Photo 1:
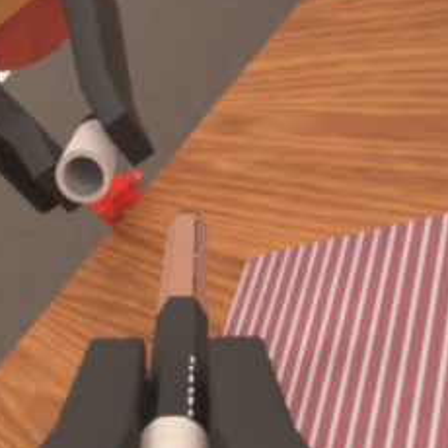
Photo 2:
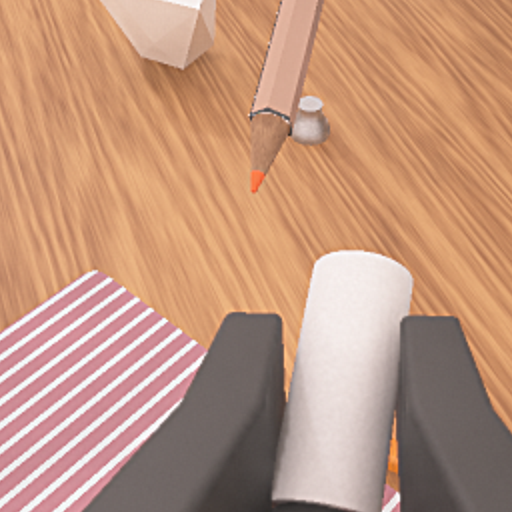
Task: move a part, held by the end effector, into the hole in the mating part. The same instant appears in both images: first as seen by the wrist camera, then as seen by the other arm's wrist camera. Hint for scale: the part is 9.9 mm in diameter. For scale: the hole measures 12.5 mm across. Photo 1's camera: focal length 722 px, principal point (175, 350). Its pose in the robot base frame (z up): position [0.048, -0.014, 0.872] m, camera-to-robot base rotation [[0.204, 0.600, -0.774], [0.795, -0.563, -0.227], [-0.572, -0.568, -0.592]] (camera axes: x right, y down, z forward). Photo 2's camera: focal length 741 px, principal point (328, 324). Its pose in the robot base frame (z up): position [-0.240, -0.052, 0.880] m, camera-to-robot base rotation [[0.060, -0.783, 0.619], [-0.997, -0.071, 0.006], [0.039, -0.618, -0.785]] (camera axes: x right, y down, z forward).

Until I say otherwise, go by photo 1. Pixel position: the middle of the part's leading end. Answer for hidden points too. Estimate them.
(188, 206)

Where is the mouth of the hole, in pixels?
(83, 176)

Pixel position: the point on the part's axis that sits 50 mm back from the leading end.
(184, 282)

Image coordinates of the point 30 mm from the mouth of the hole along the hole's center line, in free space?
(68, 209)

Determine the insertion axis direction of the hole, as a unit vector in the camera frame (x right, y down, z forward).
[0.02, -0.50, 0.86]

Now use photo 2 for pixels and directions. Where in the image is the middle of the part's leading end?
(253, 191)

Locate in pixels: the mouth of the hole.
(362, 277)

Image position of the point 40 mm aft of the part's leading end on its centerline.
(291, 45)

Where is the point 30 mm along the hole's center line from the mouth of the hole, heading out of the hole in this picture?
(387, 133)

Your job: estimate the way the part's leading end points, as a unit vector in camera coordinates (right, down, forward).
[-0.18, 0.90, -0.39]

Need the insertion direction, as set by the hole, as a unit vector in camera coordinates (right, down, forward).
[-0.17, 0.90, -0.41]

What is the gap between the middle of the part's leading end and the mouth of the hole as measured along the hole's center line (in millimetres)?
26.1 mm

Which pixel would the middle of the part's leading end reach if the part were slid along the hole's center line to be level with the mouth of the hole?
(225, 304)

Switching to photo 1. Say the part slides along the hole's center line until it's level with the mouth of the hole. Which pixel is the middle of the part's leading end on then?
(188, 178)

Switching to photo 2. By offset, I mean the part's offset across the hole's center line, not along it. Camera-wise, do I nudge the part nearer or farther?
nearer

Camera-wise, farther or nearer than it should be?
Farther

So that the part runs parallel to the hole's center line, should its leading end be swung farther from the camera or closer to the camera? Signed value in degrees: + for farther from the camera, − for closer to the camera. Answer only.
-1.2

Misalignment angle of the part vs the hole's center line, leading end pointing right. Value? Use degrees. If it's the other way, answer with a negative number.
-0.3

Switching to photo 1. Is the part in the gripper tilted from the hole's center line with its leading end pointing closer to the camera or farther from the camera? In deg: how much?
Farther, 0.4°
